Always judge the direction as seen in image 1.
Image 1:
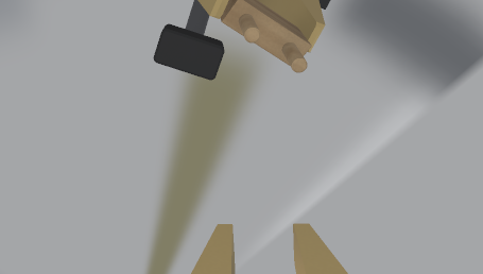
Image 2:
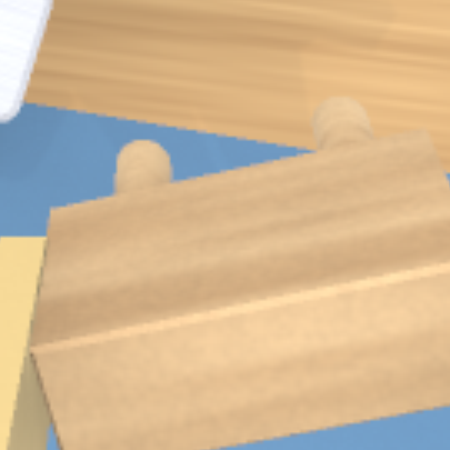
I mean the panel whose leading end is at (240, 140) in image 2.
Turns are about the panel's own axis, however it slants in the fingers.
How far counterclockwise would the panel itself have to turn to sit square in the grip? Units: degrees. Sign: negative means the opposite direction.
12.2
